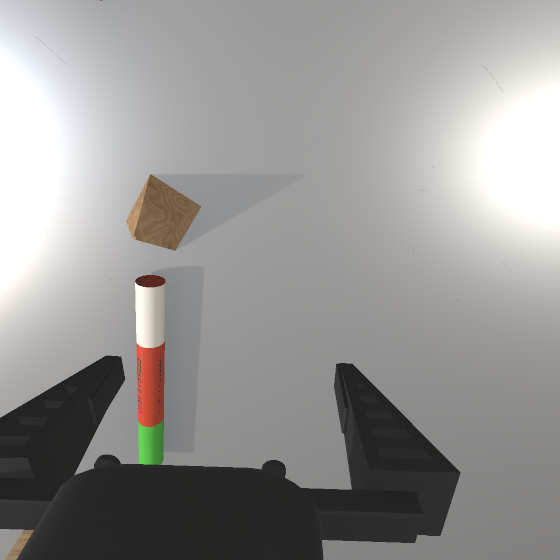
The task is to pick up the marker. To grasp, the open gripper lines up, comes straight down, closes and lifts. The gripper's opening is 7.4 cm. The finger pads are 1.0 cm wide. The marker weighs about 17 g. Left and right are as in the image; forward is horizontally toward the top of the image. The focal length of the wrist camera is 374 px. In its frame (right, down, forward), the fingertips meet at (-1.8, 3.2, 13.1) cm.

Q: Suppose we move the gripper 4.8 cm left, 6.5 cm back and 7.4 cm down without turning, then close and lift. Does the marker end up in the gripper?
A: No

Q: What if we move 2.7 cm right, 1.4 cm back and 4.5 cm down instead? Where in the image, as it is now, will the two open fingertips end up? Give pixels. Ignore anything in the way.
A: (223, 332) and (379, 337)

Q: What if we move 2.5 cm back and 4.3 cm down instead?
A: (168, 354) and (321, 359)
